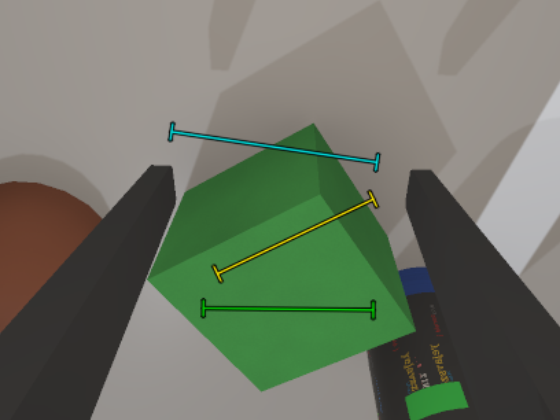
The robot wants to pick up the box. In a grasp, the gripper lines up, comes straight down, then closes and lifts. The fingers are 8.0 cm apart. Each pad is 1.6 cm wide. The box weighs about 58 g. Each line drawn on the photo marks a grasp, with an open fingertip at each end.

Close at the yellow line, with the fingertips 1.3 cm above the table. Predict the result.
It's held firmly, and lifts cleanly.
